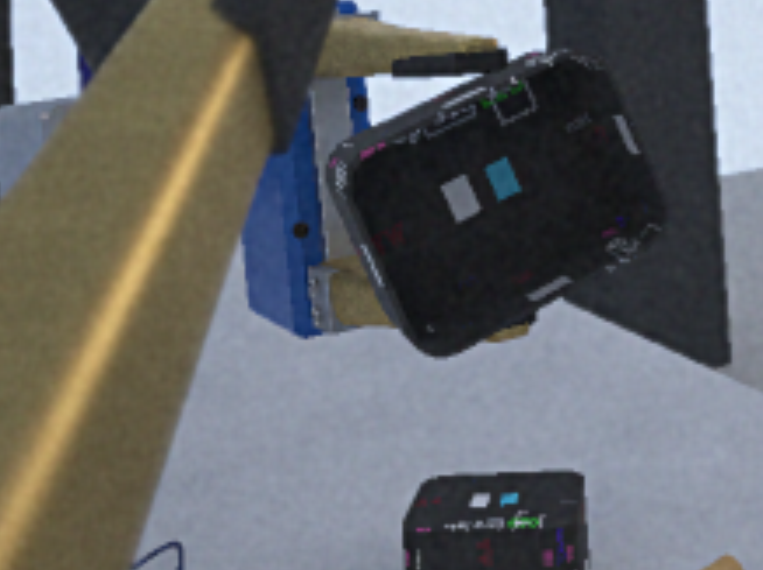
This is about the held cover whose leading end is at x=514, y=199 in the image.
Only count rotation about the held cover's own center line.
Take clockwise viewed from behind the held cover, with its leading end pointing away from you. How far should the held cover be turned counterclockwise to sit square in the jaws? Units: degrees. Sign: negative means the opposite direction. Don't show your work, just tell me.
18
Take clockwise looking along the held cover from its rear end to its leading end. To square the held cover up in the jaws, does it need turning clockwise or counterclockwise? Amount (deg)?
18 degrees counterclockwise
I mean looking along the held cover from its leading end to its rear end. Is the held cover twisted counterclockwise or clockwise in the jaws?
counterclockwise
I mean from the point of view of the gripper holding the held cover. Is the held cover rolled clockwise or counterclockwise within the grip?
clockwise
